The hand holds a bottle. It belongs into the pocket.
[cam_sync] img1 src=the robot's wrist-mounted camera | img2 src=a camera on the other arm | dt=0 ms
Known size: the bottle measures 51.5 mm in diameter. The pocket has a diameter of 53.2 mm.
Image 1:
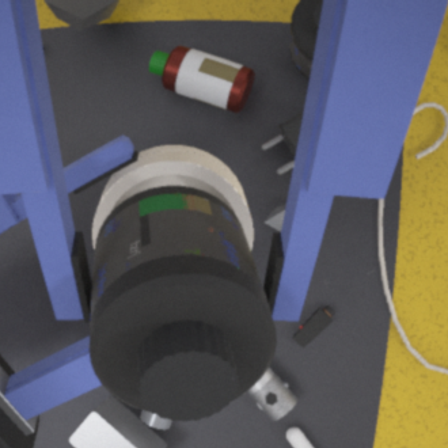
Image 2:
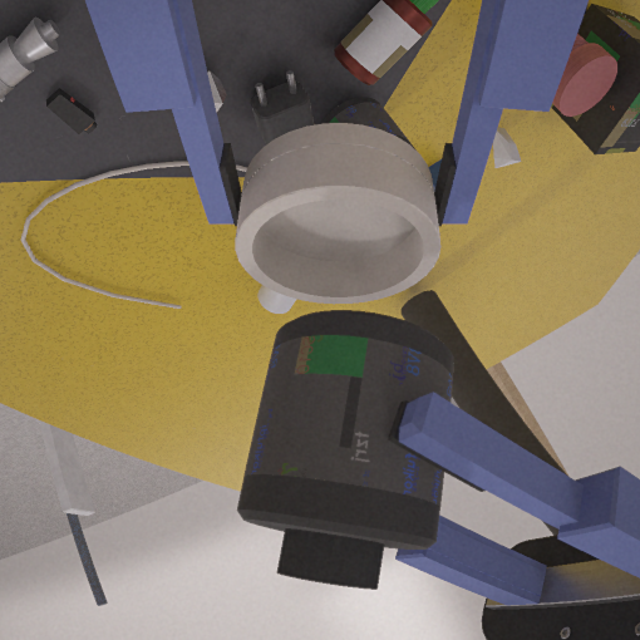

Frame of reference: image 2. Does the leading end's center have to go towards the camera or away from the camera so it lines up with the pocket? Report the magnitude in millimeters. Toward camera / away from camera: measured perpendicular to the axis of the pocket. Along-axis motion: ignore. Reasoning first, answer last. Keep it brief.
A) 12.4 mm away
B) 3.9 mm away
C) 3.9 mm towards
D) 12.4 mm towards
Image 2: leading end at (364, 349), pocket at (338, 254)
Image 1: leading end at (170, 250), pocket at (172, 238)
Let g be the gap along the axis, d the offset away from image 2's camera, and s the offset to the right in image 2
s ≈ 7.6 mm
In image 2 it looks 27.1 mm out along the axis: 0.83 g + 0.56 d - 0.02 s = 27.1
In image 1 it looks -0.6 mm across the axis (right is positive): 0.86 d - 0.52 s = -0.6
Solving: g = 30.2 mm, d = 3.9 mm
Final answer: C
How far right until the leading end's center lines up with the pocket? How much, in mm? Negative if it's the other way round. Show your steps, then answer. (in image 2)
Leading end at (364, 349), pocket at (338, 254)
Gap along the axis ≈ 30.2 mm
Pushed straight in, it lands at (362, 261)
Its miss has a component of 24.5 px right
Scale that way ≈ 3.21 px/mm
Offset = 24.5 / 3.21 = 7.6 mm
Final answer: -7.6
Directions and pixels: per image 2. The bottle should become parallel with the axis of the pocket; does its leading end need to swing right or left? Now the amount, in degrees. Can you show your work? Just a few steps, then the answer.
Leading end at (364, 349)
50 mm back along its center line: (336, 523)
If it were straight, that would be at (368, 525)
The difference has a component of 31.2 px left
At about 3.92 px/mm, that's 31.2 / 3.92 = 8.0 mm
Its tail end leans asin(8.0 / 50) = 9° that way, so its leading end points right
Final answer: 9° left
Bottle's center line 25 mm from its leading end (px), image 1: (176, 293)
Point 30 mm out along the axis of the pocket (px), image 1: (171, 272)
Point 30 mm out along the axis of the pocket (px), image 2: (337, 343)
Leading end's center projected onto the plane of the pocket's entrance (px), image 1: (171, 218)
